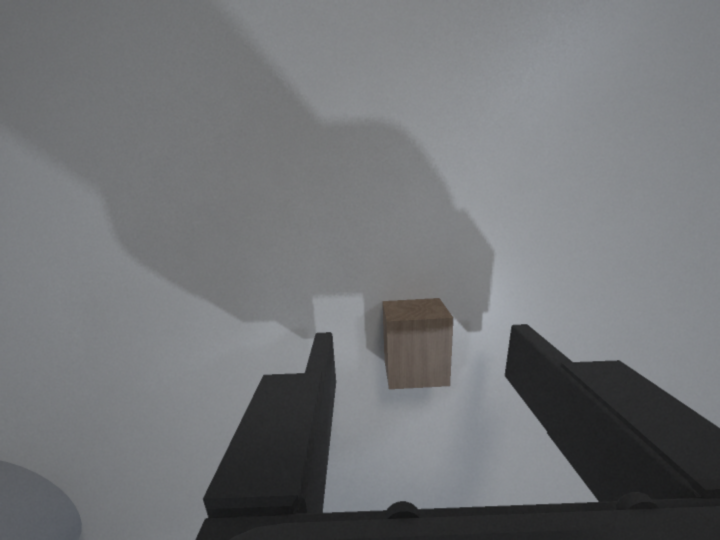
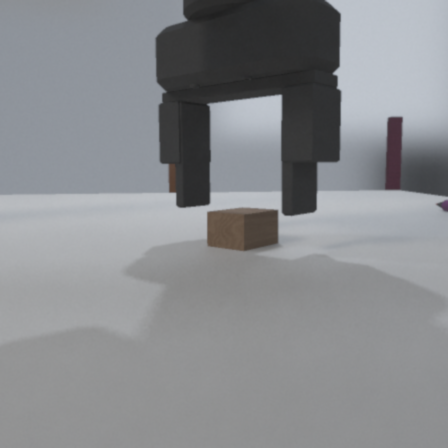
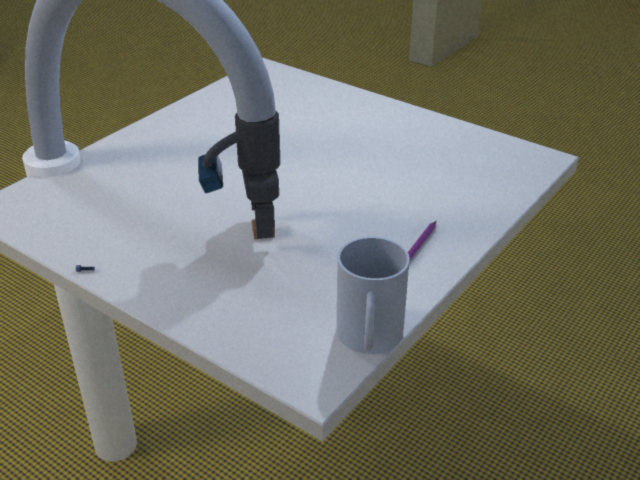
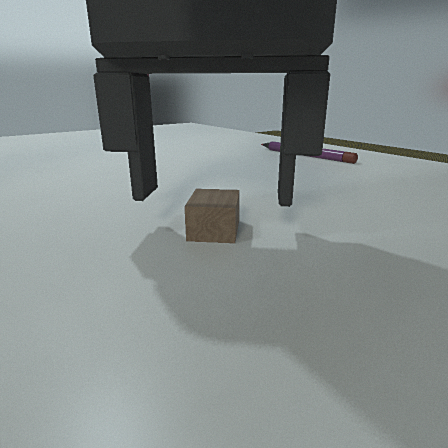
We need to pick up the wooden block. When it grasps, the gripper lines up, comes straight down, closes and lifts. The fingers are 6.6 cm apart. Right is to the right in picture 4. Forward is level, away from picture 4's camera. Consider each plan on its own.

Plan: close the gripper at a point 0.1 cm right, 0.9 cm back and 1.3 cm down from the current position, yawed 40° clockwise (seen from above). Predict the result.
It's held firmly, and lifts cleanly.

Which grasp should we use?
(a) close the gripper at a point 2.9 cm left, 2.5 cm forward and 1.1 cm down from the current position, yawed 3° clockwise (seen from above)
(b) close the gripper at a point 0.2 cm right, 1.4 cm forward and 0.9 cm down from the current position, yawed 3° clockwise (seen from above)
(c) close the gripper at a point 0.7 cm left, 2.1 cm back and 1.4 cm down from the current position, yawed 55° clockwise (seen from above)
(b)

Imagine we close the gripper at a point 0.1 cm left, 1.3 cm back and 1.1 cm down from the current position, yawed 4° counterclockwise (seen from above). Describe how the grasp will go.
It's held firmly, and lifts cleanly.

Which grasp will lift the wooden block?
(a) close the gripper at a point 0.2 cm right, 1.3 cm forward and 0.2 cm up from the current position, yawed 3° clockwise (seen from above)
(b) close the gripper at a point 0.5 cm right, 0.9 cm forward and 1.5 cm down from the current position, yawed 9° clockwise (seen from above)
(b)

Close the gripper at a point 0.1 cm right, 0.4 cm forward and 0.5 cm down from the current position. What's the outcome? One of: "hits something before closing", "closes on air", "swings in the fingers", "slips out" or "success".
success

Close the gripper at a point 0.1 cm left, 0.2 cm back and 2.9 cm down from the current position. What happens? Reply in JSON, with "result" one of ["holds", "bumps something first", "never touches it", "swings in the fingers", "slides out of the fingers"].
{"result": "bumps something first"}

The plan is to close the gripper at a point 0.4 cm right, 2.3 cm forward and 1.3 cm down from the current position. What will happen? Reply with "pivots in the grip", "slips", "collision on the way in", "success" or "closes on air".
success
